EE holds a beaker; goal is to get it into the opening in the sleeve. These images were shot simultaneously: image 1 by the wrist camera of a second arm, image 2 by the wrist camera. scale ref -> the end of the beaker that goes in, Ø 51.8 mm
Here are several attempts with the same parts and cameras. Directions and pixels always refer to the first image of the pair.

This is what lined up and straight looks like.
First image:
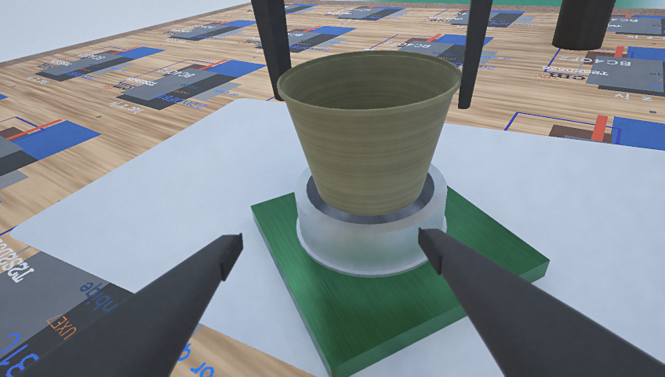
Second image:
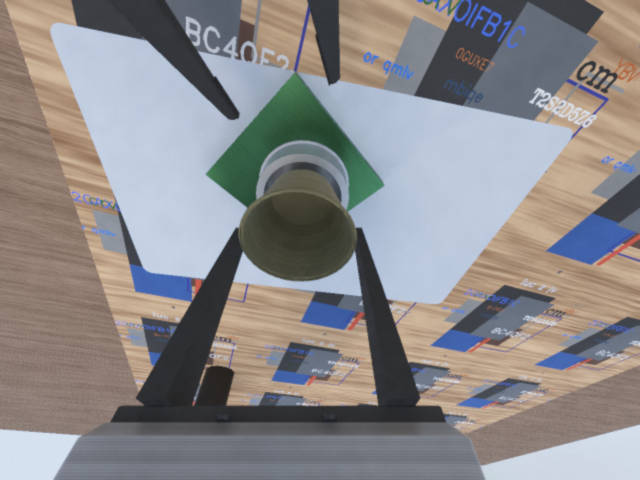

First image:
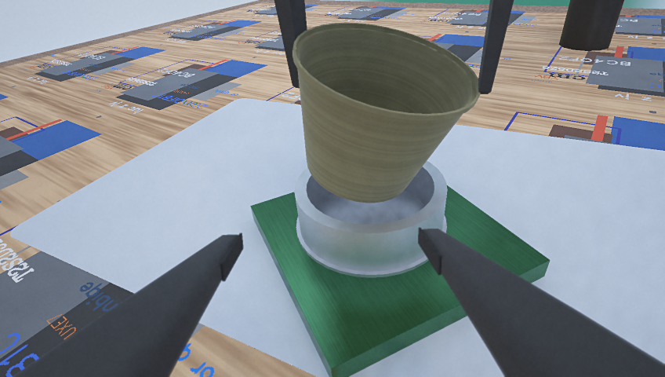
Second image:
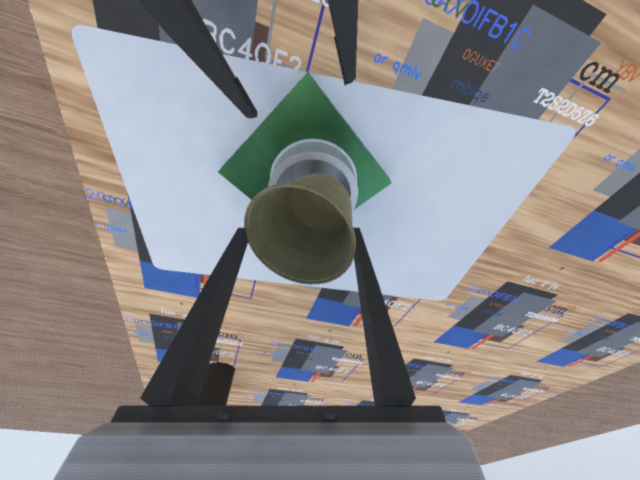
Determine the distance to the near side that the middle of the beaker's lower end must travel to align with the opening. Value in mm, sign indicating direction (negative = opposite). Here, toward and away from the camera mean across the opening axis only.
4.2
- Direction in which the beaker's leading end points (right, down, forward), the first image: [-0.17, 0.71, 0.68]

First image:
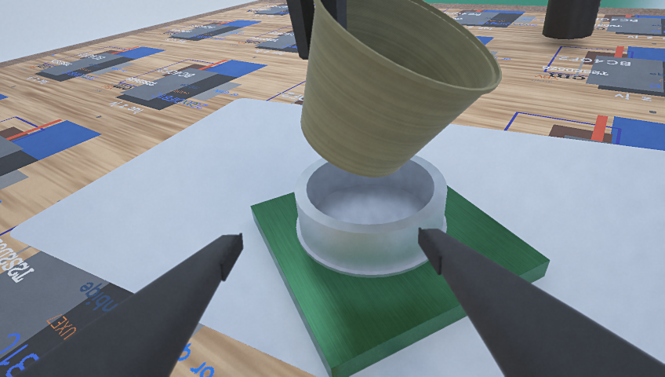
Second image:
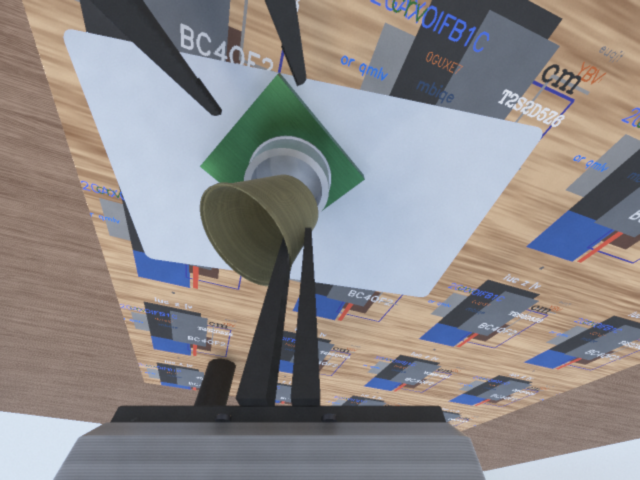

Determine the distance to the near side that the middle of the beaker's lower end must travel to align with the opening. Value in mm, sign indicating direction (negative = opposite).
1.7
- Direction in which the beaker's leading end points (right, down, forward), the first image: [-0.35, 0.64, 0.68]

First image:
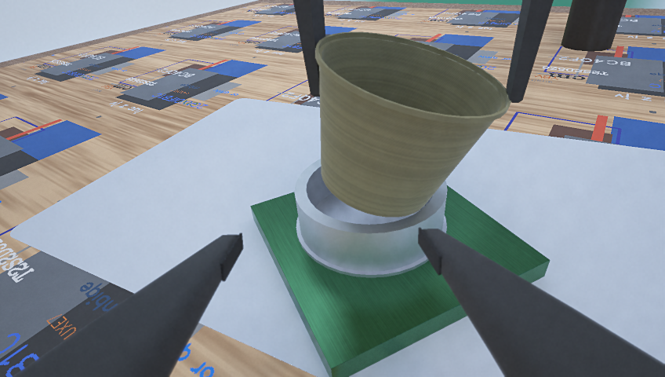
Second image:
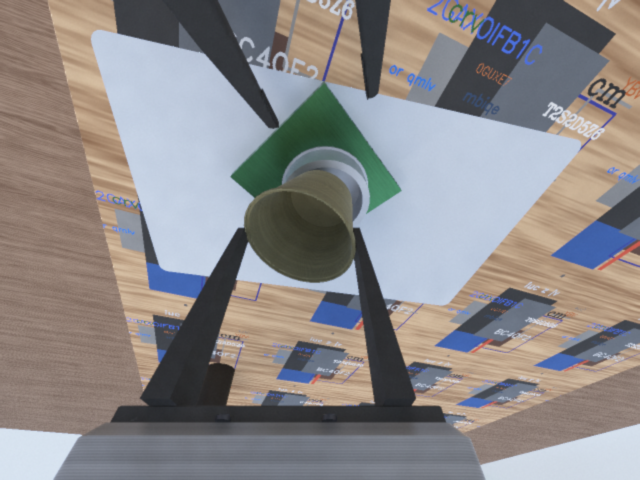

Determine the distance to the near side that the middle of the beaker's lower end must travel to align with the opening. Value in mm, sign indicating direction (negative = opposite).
-7.1
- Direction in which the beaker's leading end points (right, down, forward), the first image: [-0.20, 0.76, 0.61]

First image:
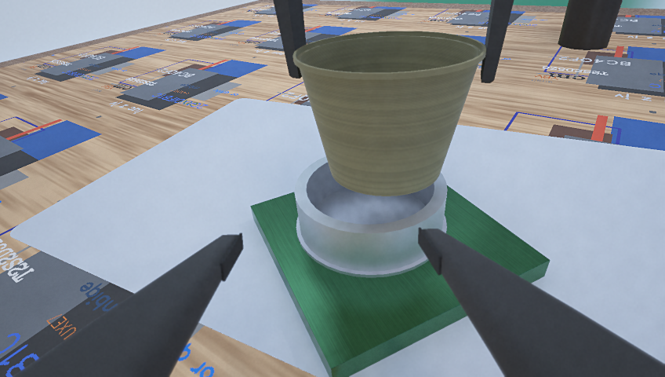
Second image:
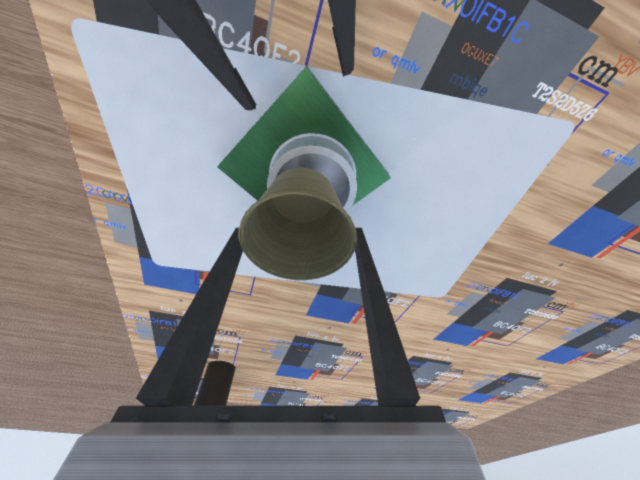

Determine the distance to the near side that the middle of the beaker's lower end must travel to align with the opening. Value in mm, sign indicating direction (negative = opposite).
-0.8
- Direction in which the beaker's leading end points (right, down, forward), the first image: [0.06, 0.85, 0.53]

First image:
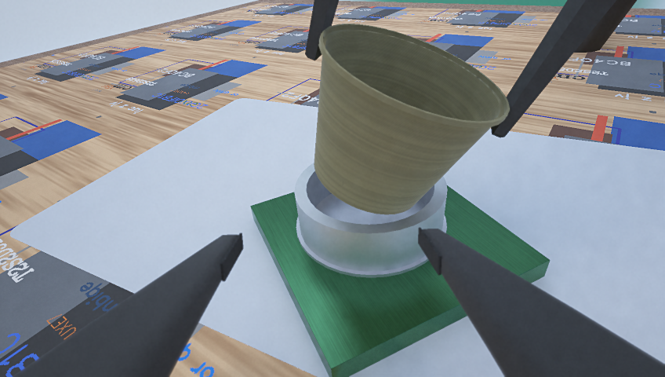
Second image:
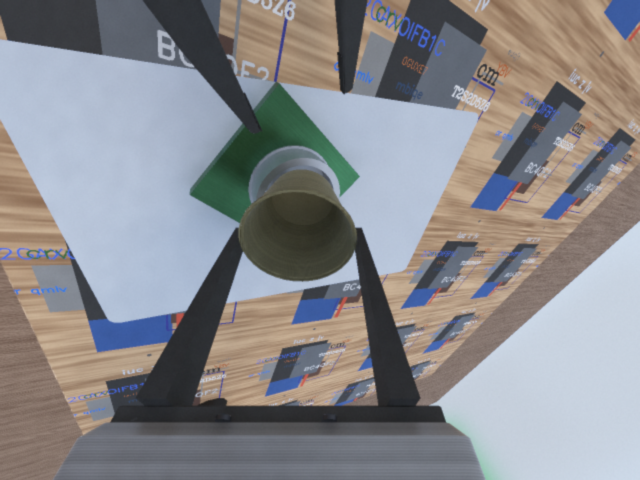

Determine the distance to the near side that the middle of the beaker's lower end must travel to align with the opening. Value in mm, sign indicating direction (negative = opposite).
-6.7
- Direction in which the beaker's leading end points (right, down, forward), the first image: [-0.28, 0.73, 0.62]
